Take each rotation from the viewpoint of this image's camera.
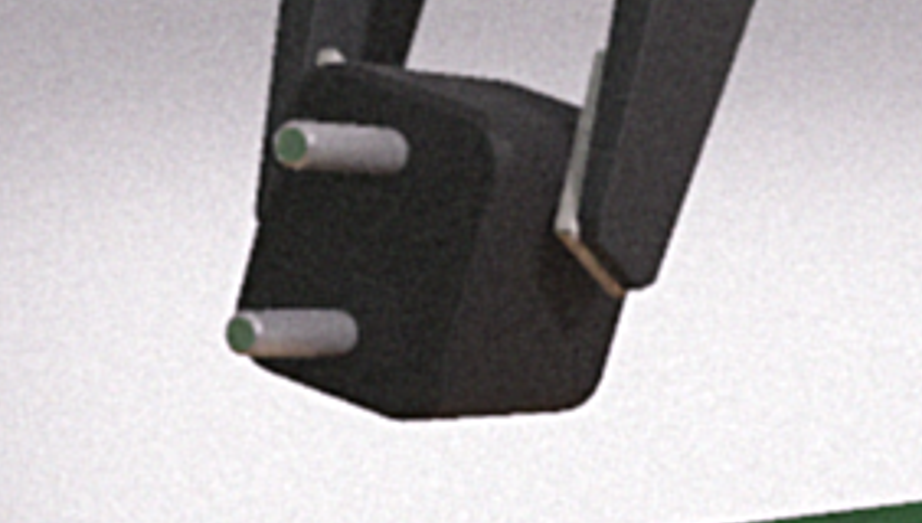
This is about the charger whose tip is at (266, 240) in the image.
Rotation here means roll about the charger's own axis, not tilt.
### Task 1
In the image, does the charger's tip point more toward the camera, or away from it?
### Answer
toward

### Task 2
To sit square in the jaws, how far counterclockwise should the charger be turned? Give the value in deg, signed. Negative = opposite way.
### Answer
+18
